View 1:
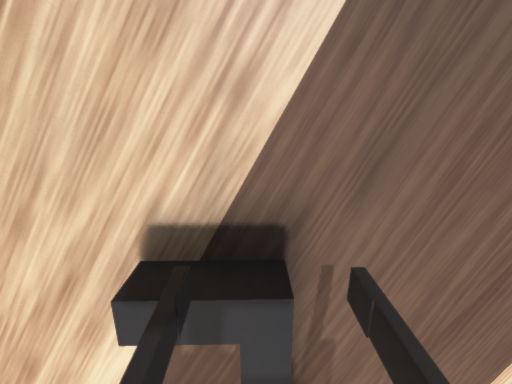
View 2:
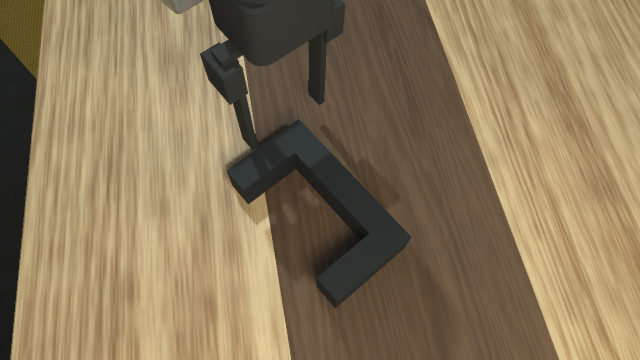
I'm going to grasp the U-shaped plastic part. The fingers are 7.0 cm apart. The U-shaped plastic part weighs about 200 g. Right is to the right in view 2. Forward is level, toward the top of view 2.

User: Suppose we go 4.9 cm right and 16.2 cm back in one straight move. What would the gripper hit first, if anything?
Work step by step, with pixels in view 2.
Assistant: Path of the gripper's tip: [284, 119] to [340, 298]
Height above the table: 3.4 cm to 3.4 cm
After 0.1 cm, a finger hits the U-shaped plastic part at [258, 148].
Answer: The U-shaped plastic part
